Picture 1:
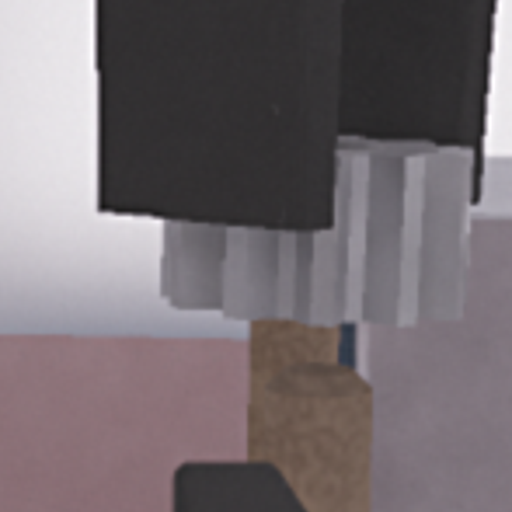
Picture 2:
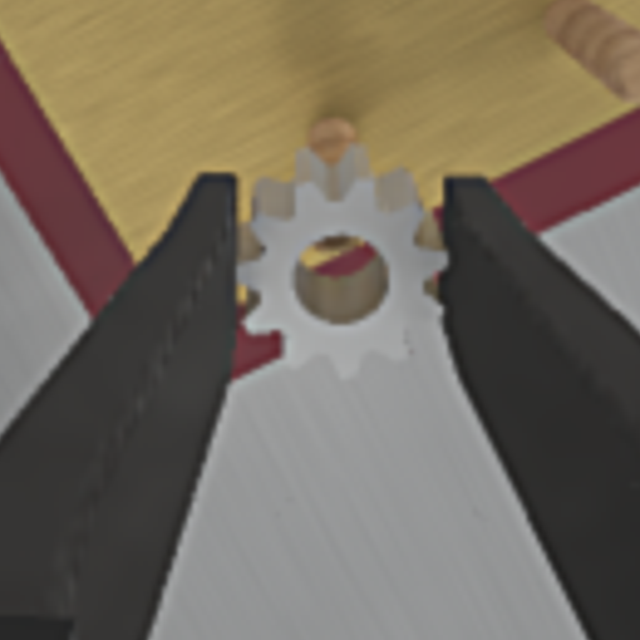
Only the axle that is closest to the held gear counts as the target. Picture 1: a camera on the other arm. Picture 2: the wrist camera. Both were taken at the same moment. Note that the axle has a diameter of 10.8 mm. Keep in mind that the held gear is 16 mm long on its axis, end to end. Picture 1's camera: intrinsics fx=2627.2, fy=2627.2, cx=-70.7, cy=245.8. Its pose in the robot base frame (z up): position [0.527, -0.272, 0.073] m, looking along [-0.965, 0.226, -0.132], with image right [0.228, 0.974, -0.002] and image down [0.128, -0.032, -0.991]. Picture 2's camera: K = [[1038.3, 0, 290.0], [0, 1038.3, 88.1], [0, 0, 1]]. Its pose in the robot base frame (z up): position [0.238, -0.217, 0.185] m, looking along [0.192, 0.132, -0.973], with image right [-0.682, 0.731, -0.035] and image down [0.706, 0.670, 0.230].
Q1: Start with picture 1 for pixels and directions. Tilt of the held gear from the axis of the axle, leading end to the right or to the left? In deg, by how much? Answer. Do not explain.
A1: 2° left
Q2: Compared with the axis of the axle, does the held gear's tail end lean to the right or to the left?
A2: right
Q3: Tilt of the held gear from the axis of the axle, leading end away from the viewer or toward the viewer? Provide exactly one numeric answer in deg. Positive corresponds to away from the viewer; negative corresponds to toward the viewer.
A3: -1
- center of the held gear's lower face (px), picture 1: (312, 305)
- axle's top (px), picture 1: (319, 368)
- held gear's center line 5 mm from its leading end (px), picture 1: (314, 255)
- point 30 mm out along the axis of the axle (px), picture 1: (324, 70)
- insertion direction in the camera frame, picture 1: [0.00, 0.99, 0.13]
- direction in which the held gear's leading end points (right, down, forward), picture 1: [-0.03, 0.99, 0.11]
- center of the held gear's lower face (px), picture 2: (336, 236)
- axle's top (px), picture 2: (333, 228)
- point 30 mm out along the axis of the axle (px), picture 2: (334, 308)
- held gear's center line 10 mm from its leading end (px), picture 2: (339, 262)
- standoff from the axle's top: 6.4 mm
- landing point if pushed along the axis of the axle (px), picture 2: (336, 222)
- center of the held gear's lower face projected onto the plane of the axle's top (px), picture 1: (311, 367)
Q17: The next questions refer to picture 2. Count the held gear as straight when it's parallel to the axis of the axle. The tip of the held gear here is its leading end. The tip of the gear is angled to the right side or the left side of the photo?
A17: It is angled to the left side.
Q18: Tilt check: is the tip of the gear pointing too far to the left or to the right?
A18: left
